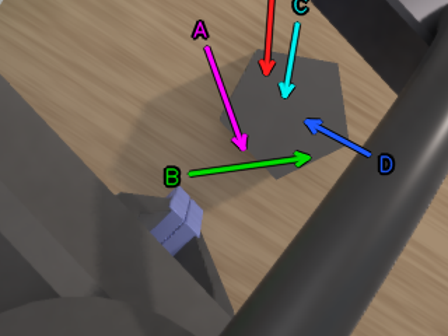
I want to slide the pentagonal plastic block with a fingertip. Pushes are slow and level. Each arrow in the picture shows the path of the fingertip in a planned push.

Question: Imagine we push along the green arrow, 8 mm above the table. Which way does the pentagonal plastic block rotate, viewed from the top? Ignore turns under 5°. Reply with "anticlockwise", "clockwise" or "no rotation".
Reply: anticlockwise

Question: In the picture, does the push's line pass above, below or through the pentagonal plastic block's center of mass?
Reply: Below it

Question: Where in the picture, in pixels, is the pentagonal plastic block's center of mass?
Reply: [284, 109]

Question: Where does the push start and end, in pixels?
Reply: From [190, 173] to [308, 157]
